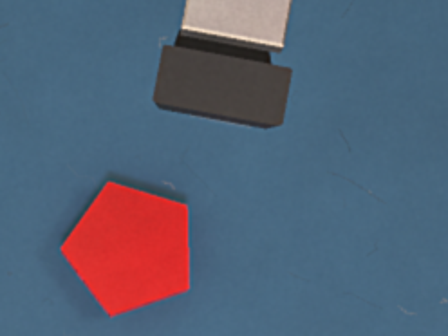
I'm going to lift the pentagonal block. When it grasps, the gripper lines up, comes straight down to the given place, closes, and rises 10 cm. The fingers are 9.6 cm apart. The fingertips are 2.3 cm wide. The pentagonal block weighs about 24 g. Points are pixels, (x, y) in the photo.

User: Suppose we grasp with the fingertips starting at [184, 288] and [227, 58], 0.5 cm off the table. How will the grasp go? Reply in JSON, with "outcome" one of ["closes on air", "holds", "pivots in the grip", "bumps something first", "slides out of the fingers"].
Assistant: {"outcome": "bumps something first"}
